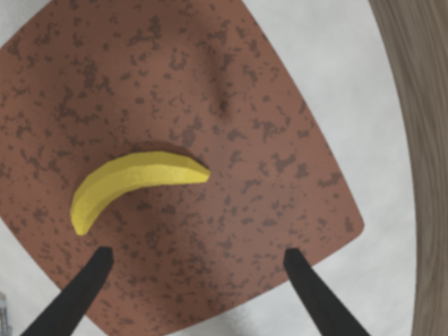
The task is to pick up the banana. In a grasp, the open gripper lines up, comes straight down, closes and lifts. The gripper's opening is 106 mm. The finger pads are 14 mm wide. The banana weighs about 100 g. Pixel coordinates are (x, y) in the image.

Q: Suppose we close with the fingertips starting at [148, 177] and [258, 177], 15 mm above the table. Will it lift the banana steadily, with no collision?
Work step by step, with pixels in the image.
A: Way in: a finger hits the banana at [136, 184].
Answer: No
